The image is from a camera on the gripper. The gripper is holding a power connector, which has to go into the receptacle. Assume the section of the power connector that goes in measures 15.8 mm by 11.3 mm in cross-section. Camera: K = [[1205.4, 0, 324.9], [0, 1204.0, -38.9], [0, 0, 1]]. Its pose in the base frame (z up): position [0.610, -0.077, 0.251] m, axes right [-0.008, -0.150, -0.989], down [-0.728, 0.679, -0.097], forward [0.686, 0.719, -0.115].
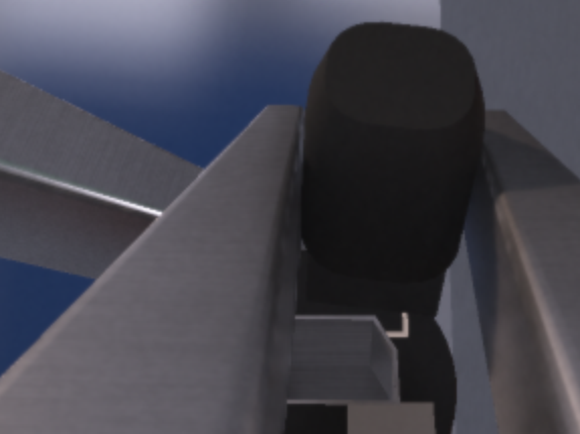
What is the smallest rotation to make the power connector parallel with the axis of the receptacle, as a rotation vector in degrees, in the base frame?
[-1, 1, 5]

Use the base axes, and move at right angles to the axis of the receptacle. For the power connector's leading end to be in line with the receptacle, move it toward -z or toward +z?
+z

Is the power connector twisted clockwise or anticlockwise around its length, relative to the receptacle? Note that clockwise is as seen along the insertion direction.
clockwise

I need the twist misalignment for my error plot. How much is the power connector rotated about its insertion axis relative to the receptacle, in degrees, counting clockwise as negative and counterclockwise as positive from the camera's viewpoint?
-6°

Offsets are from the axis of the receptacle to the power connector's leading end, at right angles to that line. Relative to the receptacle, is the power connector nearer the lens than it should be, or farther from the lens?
Farther

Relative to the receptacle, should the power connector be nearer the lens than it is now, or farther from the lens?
Nearer

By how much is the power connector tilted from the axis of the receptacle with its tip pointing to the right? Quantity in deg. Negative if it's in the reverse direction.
-2

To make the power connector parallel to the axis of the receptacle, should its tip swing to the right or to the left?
right

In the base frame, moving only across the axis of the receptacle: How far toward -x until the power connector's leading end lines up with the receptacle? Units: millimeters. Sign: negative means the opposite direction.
3.7

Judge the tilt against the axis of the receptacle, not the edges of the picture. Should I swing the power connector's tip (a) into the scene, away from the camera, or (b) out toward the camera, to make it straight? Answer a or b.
b

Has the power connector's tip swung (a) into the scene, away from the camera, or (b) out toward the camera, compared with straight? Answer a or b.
a

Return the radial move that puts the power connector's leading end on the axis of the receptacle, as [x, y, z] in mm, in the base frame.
[-3.7, 0.3, 5.2]

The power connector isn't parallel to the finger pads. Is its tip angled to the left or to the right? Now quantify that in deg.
left, 2°

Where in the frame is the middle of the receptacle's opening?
[330, 358]

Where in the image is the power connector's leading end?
[374, 268]

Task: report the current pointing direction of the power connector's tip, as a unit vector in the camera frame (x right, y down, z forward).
[-0.04, 0.70, 0.71]

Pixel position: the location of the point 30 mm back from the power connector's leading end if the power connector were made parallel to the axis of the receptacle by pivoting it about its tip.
[385, 101]

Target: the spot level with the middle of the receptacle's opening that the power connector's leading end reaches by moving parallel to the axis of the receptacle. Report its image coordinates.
[370, 333]

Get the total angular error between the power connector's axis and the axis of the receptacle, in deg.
5°
